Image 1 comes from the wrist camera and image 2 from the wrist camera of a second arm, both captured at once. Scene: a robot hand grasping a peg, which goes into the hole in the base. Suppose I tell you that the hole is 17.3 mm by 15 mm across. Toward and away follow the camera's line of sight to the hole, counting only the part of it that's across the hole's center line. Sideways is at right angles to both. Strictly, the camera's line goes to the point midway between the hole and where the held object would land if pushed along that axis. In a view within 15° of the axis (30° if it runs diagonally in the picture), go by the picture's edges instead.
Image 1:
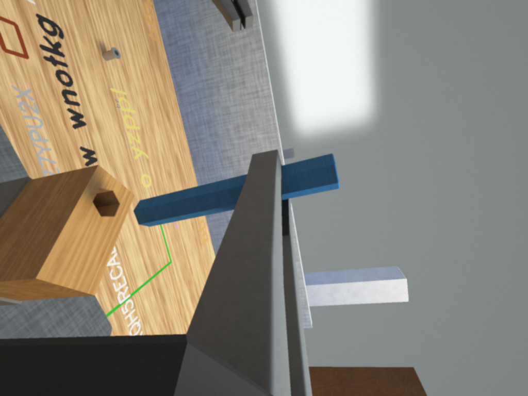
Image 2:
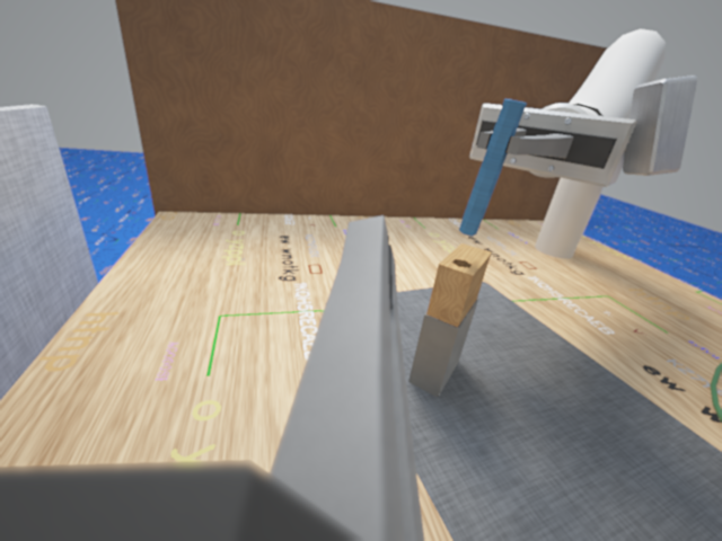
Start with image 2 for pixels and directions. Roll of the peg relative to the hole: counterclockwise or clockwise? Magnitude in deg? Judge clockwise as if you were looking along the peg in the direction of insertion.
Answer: clockwise, 11 deg
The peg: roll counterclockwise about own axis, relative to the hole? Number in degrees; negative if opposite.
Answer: -11
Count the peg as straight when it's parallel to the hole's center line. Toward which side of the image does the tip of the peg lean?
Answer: Left
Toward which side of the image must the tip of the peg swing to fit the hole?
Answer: Right
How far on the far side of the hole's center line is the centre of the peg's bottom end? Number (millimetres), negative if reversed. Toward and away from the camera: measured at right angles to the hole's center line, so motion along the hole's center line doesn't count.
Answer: +9.1
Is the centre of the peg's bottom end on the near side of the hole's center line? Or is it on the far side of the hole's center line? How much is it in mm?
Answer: far side, 9.1 mm
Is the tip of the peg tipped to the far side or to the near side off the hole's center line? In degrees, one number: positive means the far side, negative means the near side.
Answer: +1
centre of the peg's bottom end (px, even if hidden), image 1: [144, 213]
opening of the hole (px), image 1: [107, 202]
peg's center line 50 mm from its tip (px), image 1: [229, 194]
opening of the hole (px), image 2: [461, 263]
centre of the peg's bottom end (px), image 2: [467, 232]
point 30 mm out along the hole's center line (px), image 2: [471, 229]
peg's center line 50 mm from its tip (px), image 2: [489, 172]
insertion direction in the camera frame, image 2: [-0.11, 0.88, 0.46]
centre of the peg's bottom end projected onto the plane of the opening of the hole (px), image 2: [460, 258]
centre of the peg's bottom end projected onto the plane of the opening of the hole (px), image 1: [107, 219]
